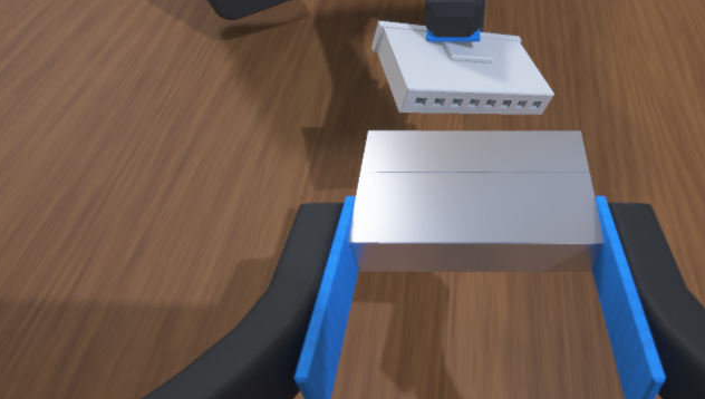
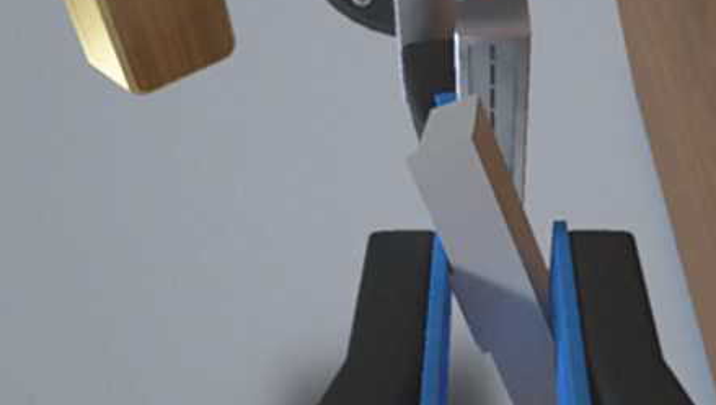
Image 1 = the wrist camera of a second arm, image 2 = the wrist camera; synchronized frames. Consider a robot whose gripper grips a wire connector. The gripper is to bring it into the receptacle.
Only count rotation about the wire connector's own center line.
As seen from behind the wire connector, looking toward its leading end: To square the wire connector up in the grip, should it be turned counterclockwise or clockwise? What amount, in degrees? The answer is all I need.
Clockwise, 21°
